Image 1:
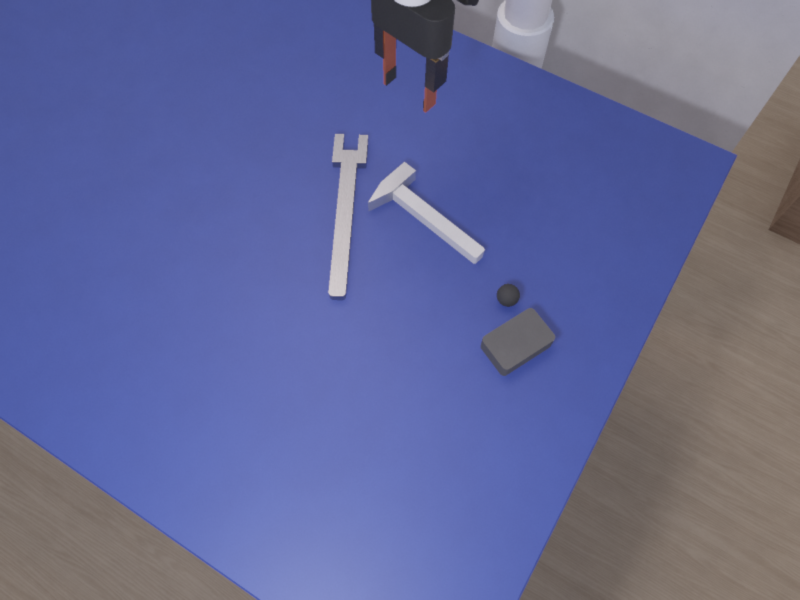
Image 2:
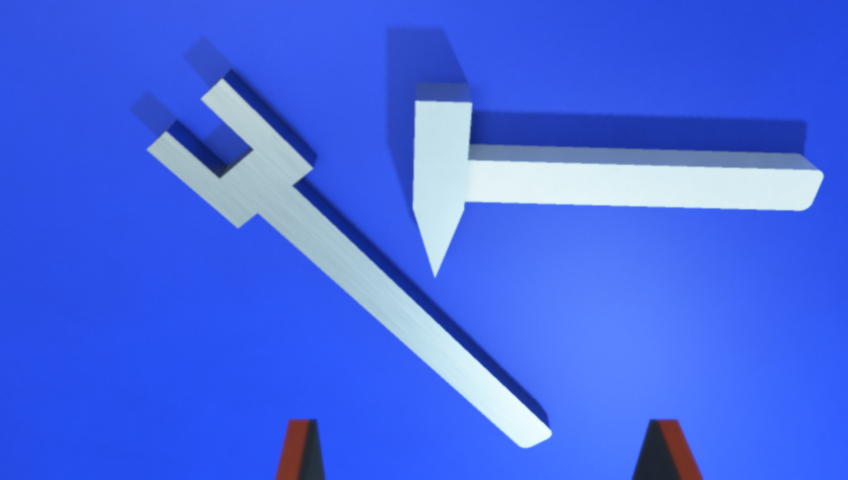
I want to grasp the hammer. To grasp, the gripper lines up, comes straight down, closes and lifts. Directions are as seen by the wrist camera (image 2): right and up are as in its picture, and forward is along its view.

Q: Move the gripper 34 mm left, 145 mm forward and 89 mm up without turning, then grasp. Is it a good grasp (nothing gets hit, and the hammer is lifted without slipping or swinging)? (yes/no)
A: no

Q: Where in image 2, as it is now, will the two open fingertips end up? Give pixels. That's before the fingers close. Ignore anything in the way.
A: (299, 118) and (435, 118)

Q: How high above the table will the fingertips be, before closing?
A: 3 mm
